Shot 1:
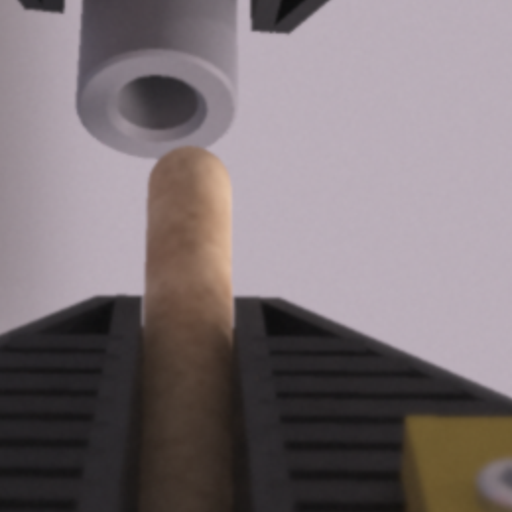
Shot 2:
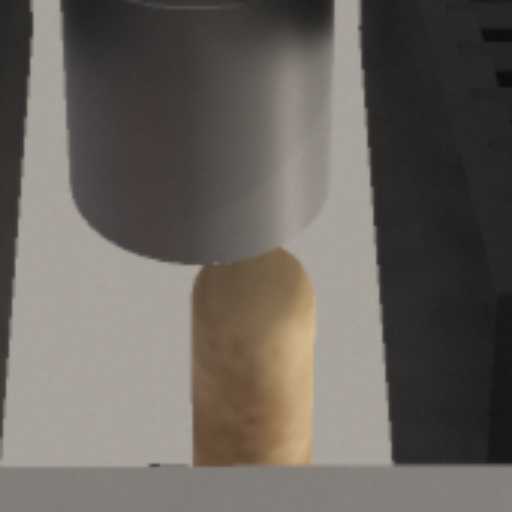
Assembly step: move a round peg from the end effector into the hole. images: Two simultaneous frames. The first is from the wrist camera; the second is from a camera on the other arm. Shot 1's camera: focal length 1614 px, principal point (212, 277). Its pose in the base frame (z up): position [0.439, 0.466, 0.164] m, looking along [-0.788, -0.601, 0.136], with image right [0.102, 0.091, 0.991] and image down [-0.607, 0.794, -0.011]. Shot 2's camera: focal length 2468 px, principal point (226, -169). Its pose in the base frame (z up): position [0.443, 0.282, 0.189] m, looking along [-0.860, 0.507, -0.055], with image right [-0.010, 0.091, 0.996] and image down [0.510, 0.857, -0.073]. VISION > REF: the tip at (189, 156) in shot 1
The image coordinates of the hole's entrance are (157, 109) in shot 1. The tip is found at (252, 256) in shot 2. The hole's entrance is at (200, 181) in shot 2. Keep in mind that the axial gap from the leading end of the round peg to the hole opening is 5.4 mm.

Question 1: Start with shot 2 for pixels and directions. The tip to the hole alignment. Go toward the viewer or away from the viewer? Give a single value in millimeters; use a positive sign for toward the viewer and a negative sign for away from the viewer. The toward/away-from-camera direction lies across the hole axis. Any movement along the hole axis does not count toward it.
-0.3

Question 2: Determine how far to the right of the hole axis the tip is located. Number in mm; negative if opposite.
2.9

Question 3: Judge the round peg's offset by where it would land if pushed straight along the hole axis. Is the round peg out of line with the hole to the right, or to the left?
right

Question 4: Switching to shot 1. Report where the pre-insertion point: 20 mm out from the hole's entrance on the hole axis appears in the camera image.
(152, 294)

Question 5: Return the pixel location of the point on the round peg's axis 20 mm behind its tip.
(187, 349)

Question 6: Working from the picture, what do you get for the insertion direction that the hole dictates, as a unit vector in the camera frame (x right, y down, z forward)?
[0.00, -0.81, 0.58]

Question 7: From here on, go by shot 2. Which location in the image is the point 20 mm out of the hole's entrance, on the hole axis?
(204, 436)

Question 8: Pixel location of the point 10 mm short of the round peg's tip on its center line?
(252, 384)

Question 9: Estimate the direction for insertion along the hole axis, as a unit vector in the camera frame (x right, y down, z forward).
[-0.01, -0.84, -0.54]

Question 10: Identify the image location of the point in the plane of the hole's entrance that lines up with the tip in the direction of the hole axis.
(252, 184)

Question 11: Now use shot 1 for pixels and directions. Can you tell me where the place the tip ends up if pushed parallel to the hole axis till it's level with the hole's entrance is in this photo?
(190, 109)

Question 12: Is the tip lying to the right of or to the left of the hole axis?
right

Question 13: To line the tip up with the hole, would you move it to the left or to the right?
left
